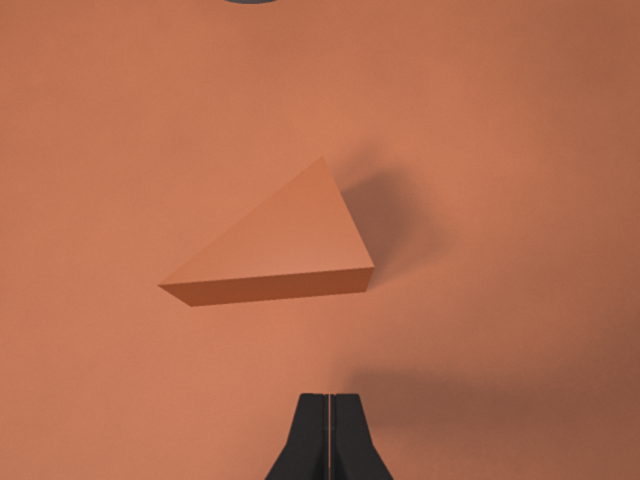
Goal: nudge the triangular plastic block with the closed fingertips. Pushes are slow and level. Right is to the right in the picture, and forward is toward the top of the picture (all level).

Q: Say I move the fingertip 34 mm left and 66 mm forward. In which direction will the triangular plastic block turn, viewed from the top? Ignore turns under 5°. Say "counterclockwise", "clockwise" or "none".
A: clockwise
